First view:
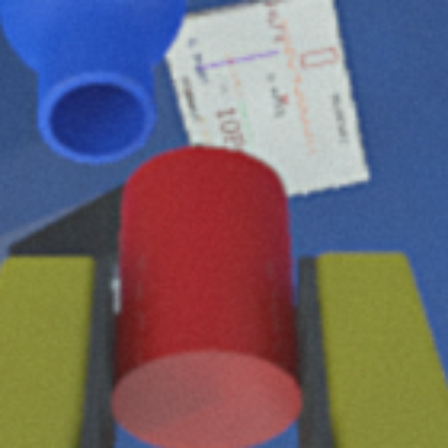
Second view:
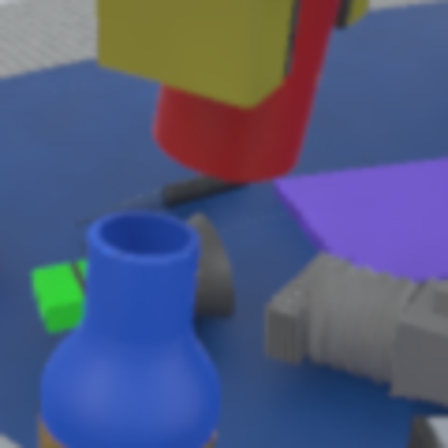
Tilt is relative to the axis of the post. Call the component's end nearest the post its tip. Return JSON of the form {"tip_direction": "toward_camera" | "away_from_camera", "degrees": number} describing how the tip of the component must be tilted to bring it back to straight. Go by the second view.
{"tip_direction": "toward_camera", "degrees": 8}
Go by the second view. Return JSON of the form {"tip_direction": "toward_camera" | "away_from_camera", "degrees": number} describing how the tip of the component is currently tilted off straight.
{"tip_direction": "away_from_camera", "degrees": 8}
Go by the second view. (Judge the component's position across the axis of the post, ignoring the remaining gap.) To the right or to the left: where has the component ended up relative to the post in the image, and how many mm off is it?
To the right, 8.6 mm
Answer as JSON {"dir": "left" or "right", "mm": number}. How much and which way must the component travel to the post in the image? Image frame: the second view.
{"dir": "left", "mm": 8.6}
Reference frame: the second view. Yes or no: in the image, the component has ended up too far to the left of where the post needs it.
No
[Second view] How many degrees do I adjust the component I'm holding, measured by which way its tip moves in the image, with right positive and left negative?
5°
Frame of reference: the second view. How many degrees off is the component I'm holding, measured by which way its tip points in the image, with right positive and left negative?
-5°
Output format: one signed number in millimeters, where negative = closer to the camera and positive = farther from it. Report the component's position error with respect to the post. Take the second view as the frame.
8.5
